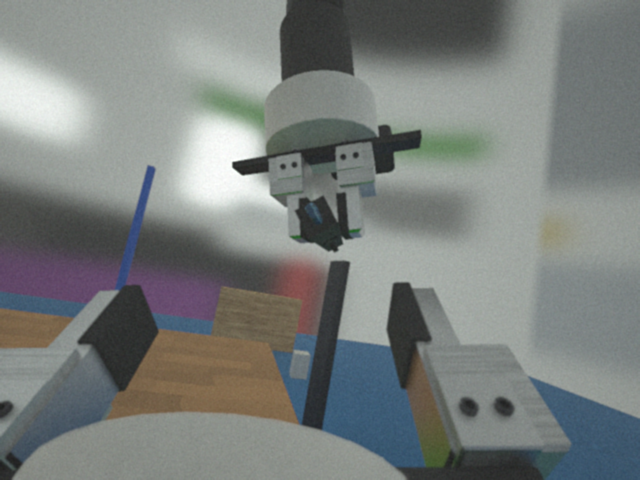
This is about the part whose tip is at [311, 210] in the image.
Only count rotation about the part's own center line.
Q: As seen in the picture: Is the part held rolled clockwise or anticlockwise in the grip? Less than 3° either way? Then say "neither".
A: anticlockwise
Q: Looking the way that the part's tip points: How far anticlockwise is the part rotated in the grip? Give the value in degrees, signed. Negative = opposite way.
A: -23
